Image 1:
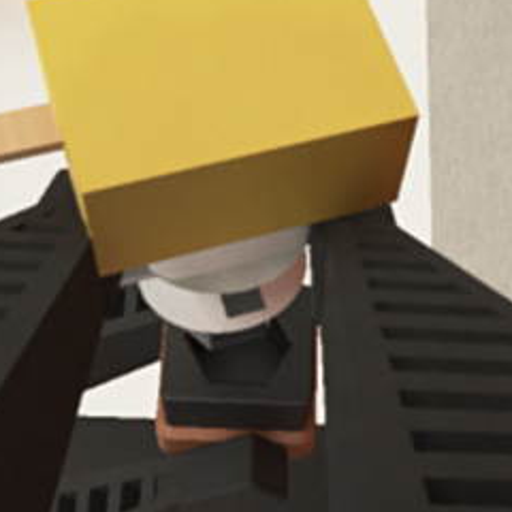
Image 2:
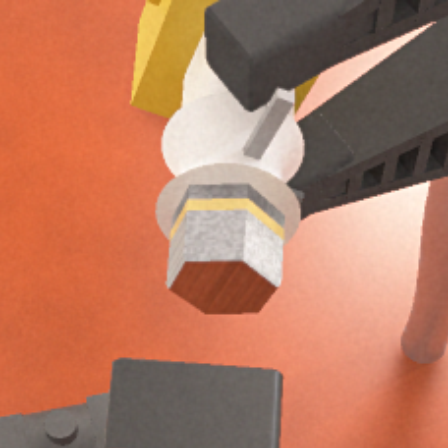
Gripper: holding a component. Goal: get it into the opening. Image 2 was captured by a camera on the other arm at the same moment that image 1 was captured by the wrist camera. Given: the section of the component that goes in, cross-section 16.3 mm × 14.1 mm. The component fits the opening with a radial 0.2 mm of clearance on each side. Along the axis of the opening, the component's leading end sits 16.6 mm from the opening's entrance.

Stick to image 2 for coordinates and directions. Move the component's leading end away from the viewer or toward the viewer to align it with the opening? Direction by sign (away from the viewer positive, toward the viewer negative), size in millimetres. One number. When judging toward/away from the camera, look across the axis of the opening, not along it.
3
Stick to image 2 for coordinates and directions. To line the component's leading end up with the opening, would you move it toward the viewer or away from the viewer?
Away
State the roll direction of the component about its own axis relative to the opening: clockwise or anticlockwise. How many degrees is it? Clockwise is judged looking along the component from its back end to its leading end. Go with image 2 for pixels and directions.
Anticlockwise, 20°
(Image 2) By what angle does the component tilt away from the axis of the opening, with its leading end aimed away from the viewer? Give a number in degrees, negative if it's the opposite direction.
0
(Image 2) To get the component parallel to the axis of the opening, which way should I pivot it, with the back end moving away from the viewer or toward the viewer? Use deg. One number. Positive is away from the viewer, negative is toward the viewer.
0
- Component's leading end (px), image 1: [223, 303]
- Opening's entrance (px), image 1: [239, 339]
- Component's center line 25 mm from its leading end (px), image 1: [223, 214]
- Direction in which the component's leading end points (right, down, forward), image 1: [-0.11, 0.44, 0.89]
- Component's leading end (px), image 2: [223, 288]
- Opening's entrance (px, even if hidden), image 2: [201, 403]
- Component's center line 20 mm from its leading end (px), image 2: [231, 166]
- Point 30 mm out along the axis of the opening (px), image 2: [215, 214]
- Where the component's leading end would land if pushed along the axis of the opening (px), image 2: [215, 396]
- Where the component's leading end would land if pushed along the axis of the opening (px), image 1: [224, 349]
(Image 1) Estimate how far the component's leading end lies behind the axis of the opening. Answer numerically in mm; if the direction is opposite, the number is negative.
-2
